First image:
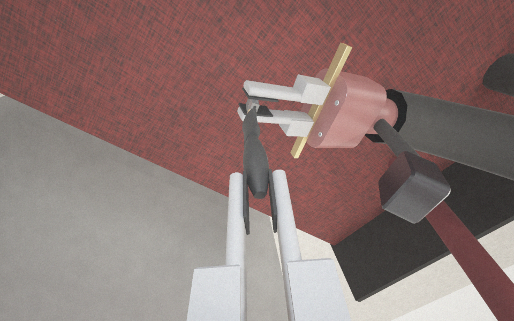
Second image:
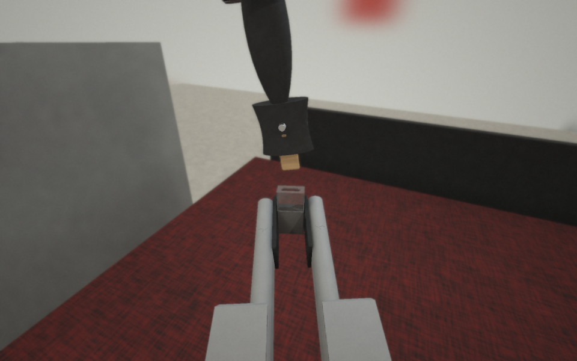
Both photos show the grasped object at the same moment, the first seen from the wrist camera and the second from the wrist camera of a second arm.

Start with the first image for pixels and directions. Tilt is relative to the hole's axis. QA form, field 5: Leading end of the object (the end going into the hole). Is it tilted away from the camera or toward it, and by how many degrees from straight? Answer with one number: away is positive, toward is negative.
-8°

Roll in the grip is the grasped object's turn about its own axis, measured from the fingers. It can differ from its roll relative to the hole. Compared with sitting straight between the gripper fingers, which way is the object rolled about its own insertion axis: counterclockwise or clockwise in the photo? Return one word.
clockwise

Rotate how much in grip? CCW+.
+25°

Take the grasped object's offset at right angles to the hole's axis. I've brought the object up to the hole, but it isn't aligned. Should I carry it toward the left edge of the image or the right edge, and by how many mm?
The right edge, 5 mm

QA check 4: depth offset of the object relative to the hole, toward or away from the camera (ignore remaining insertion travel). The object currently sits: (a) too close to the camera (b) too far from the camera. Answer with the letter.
a

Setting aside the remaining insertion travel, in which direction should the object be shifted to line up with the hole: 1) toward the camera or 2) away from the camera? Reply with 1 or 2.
2

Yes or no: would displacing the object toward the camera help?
No
